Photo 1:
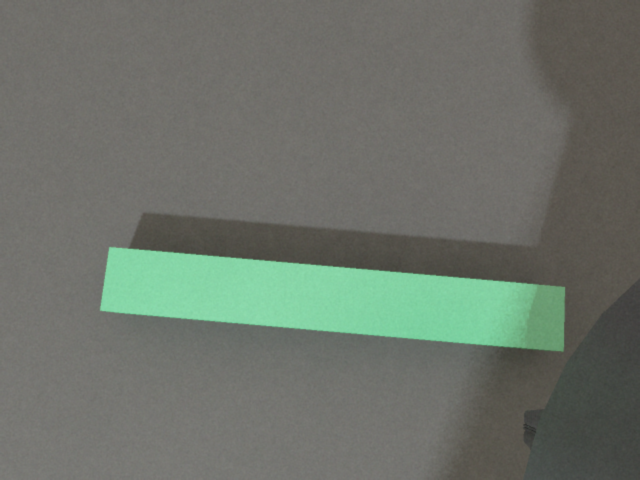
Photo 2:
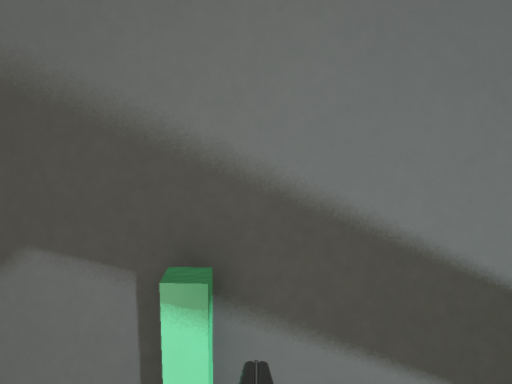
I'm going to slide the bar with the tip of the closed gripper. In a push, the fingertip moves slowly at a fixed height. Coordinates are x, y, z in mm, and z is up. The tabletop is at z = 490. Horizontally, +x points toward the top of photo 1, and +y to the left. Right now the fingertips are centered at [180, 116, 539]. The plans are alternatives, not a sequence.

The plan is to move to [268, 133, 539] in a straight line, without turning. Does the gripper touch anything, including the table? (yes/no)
no

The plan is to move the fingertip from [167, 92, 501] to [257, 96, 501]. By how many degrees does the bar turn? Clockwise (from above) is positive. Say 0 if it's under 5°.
-31

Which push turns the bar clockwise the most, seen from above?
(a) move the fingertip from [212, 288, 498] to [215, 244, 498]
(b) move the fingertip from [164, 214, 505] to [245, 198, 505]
(b)
